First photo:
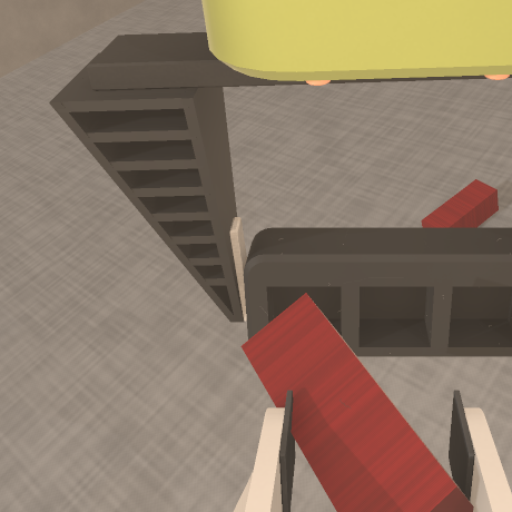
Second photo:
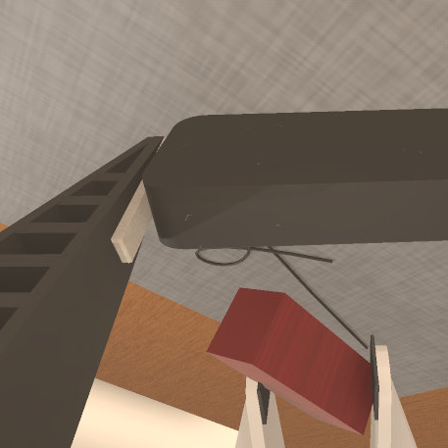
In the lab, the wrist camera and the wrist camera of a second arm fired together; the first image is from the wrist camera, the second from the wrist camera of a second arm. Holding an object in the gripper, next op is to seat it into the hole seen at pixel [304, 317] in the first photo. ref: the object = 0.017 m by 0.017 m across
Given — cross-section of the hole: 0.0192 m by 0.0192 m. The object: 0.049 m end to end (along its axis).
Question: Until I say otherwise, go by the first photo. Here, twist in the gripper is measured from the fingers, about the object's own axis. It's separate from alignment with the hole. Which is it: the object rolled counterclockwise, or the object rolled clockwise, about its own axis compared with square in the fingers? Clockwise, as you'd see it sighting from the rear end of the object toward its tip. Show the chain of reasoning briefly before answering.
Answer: Across its tip, its midline runs from [260, 364] to [322, 312]
Square in the fingers, that would run from [255, 354] to [326, 323]
So it's rolled about 26° counterclockwise
Answer: counterclockwise
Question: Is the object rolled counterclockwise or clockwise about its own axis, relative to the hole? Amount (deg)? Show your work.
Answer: Across its tip, its midline runs from [260, 364] to [322, 312]
Matched to the hole, that would run from [255, 352] to [326, 325]
So it's rolled about 29° counterclockwise
Answer: 29° counterclockwise
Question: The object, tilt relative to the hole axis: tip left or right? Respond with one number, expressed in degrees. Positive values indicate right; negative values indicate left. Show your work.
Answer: Tip at [291, 338]
30 mm back along its center line: [366, 447]
If it were straight, that would be at [277, 450]
The difference has a component of 89.8 px right
At about 5.74 px/mm, that's 89.8 / 5.74 = 15.6 mm
Its rear end leans asin(15.6 / 30) = 31° that way, so its tip points left
Answer: -31
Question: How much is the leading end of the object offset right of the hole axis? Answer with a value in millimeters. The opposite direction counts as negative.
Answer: -2.5
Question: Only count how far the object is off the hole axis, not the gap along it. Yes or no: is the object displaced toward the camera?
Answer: Yes
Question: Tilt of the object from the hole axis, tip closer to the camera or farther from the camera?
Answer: closer
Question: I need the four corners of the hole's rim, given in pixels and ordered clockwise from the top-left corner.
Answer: [266, 286], [341, 286], [341, 347], [270, 347]
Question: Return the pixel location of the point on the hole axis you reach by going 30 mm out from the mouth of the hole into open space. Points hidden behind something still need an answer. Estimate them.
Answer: [296, 400]
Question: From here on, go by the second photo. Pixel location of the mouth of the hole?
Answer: [244, 199]
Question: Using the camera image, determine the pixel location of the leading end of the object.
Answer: [245, 322]
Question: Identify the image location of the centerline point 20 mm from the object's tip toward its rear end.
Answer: [293, 356]
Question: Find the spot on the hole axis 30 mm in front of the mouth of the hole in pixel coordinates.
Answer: [258, 291]
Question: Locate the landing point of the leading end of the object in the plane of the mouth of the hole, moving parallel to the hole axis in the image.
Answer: [229, 237]
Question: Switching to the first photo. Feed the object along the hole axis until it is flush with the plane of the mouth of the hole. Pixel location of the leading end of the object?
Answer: [300, 273]
